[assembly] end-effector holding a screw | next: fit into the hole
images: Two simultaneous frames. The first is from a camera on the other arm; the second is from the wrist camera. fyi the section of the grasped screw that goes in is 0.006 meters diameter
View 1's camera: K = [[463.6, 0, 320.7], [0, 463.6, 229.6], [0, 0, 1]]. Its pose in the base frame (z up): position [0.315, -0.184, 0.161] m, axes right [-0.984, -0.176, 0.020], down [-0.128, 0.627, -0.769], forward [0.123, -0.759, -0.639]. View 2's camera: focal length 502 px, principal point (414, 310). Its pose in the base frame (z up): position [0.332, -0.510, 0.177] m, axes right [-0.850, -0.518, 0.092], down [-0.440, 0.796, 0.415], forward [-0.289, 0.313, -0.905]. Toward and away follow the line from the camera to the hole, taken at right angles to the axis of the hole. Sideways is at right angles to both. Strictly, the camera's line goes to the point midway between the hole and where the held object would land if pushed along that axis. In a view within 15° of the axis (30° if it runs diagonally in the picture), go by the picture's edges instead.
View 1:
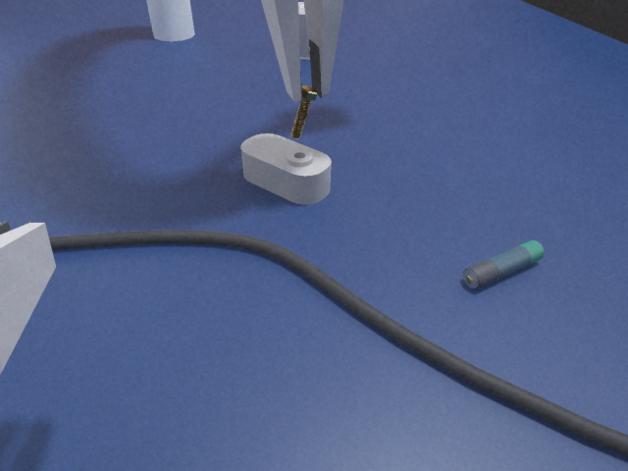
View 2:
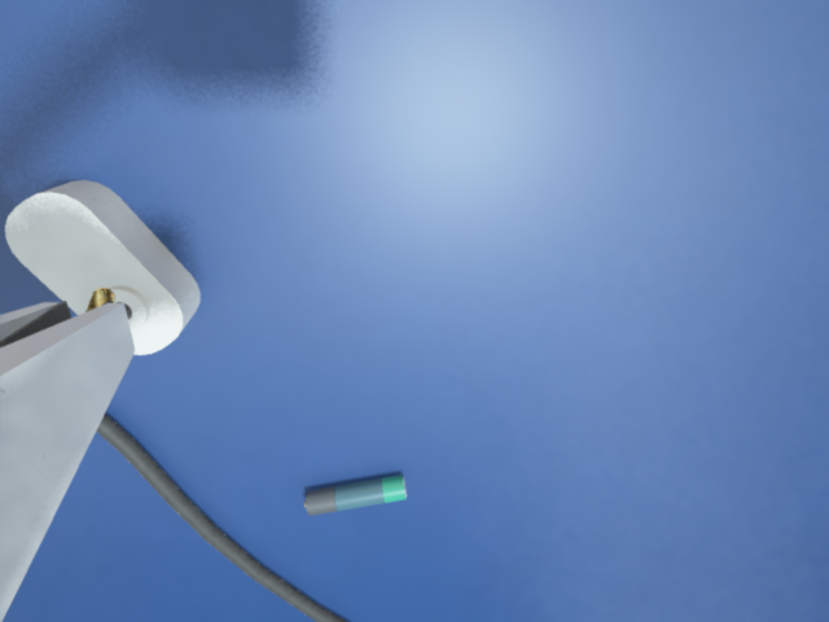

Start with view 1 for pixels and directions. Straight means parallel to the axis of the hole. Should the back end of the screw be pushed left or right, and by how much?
Left, 17.1°
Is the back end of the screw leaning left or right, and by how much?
Right, 17.1°
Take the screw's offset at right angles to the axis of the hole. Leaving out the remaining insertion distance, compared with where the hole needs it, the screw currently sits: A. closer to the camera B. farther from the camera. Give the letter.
B
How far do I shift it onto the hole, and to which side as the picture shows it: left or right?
2.6 mm to the right
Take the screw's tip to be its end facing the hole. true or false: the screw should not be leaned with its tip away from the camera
false
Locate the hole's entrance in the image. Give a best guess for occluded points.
(299, 155)
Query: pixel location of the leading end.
(294, 137)
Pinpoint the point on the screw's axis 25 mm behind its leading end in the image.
(307, 96)
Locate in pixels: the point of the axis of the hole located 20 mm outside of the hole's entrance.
(299, 123)
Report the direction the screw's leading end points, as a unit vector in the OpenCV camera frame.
[-0.31, 0.79, 0.53]
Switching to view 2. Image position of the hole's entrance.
(121, 311)
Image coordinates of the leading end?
(103, 296)
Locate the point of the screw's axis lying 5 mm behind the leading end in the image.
(101, 302)
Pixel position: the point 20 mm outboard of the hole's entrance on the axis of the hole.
(90, 341)
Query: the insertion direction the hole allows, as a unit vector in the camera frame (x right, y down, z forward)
[-0.09, -0.42, 0.90]
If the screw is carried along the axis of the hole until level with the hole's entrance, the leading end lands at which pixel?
(114, 287)
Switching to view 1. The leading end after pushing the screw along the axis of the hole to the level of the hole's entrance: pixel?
(295, 148)
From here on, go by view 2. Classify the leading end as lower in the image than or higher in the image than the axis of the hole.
higher
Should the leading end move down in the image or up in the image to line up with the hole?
down
